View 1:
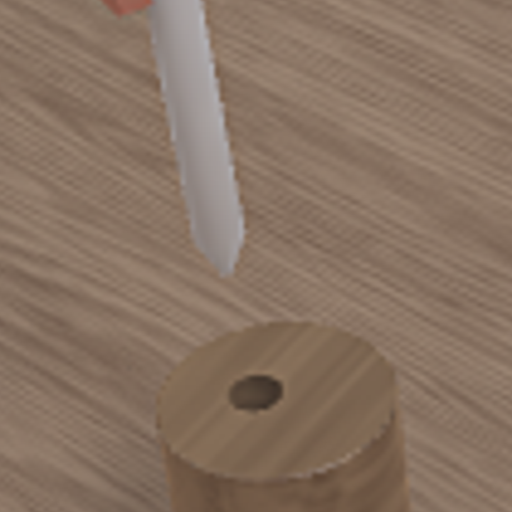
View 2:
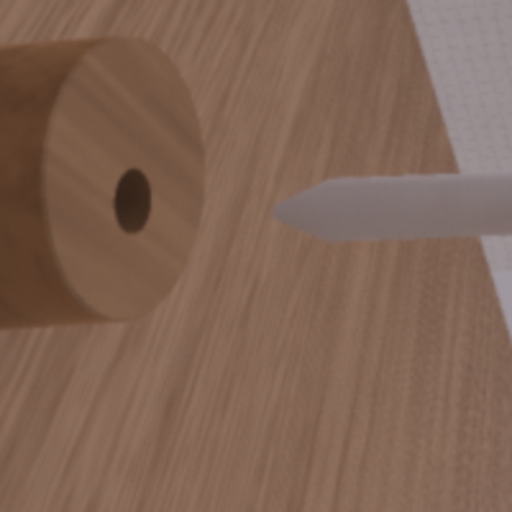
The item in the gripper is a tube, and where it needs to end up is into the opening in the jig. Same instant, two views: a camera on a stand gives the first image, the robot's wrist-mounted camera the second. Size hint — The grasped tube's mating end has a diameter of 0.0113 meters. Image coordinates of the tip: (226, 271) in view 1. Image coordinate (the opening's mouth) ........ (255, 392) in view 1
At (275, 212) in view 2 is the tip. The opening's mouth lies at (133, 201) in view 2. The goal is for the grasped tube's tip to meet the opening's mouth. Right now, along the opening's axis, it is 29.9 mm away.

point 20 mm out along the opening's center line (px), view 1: (245, 323)
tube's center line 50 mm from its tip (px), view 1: (188, 83)
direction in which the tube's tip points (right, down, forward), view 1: [0.06, 0.75, 0.66]
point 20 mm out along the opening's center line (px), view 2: (236, 193)
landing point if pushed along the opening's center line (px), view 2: (116, 223)
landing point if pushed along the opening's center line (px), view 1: (242, 376)
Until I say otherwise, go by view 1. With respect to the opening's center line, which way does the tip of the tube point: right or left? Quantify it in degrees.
right, 2°
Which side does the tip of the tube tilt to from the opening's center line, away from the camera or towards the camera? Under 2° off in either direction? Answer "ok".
ok
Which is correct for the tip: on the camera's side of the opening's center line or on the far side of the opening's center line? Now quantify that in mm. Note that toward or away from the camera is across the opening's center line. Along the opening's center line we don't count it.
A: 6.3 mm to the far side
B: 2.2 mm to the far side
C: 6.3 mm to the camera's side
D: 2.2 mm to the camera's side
A
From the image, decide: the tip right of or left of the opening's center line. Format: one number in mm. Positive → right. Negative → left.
-2.4
